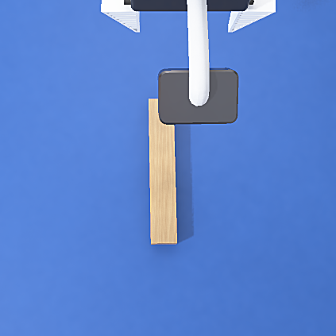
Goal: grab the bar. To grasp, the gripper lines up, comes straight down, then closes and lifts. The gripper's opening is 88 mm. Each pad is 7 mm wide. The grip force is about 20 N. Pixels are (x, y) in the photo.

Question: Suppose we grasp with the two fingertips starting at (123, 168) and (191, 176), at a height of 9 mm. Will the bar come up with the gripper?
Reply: Yes.
